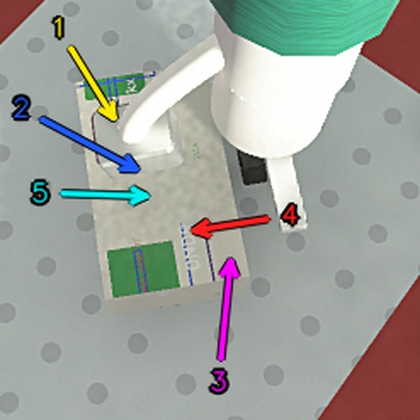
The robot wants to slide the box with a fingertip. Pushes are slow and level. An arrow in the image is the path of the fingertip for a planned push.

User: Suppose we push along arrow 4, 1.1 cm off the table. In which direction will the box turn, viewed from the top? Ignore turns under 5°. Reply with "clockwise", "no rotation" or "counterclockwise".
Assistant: clockwise
